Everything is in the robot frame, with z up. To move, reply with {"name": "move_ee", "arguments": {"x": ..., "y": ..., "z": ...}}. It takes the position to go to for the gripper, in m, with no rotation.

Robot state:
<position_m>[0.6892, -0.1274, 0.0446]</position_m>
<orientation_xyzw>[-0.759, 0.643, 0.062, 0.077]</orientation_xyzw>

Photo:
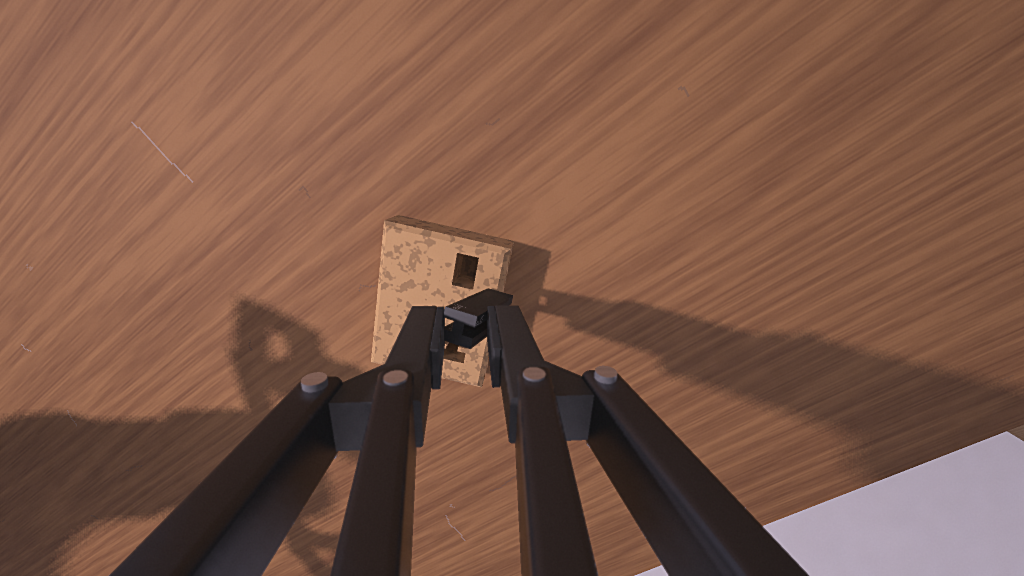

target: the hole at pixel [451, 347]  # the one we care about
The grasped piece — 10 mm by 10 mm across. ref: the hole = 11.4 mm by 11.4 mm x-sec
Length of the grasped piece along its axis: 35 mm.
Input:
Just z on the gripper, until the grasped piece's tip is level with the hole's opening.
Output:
{"name": "move_ee", "arguments": {"x": 0.6892, "y": -0.1274, "z": 0.0417}}
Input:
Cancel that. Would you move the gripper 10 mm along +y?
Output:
{"name": "move_ee", "arguments": {"x": 0.6892, "y": -0.1174, "z": 0.0446}}
